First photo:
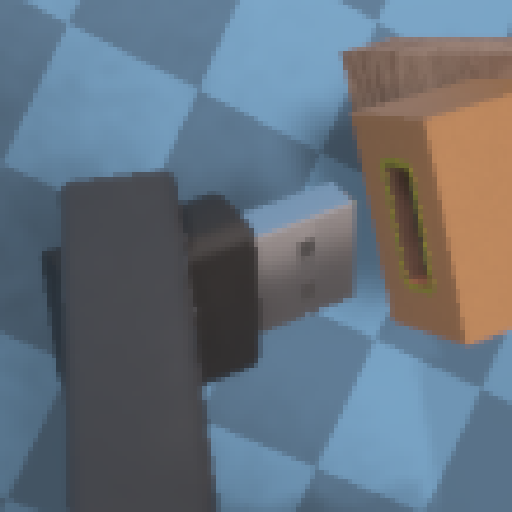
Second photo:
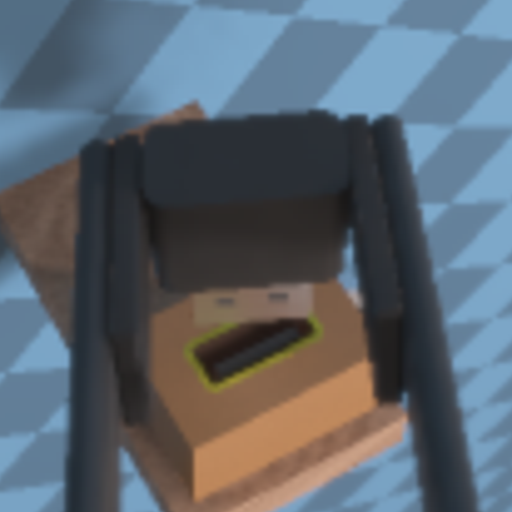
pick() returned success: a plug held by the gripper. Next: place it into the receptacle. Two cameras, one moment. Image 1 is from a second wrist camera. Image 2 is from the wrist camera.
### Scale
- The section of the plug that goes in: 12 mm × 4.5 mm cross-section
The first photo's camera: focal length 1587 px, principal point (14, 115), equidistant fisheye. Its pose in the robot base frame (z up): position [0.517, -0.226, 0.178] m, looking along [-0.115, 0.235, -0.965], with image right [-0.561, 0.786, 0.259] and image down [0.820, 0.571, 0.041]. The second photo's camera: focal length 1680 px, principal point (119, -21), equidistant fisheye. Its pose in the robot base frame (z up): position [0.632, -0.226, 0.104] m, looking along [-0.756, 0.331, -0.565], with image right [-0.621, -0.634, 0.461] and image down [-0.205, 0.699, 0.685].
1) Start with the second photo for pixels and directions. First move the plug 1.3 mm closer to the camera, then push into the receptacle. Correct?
Not yet. Tilt the plug's rear end 3° farther from the camera, pivoting on its tip. Turn it 26° counterclockwise, as seen from its rear end. Then make that move, and push it straight in.

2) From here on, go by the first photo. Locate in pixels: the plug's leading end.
(344, 239)

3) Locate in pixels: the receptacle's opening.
(407, 226)

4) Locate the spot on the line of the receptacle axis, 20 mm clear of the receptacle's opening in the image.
(229, 281)

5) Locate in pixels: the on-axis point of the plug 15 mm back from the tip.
(212, 289)

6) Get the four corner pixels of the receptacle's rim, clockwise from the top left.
(384, 164), (408, 167), (431, 288), (406, 281)

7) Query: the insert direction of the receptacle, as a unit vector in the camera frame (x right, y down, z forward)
[0.94, -0.24, 0.24]

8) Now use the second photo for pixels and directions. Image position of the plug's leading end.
(251, 302)

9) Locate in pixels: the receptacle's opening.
(253, 341)

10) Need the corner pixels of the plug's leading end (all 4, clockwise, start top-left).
(191, 286), (308, 277), (312, 317), (193, 326)

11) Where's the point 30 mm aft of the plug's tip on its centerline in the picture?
(245, 159)

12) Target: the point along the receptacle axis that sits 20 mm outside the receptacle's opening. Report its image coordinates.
(256, 250)

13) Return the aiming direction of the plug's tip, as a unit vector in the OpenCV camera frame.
[0.09, 0.57, 0.81]

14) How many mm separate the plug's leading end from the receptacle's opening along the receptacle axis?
6.6 mm

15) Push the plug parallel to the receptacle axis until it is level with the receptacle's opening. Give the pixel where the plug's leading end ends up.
(250, 330)

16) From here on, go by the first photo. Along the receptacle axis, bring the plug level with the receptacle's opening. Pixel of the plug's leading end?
(401, 221)
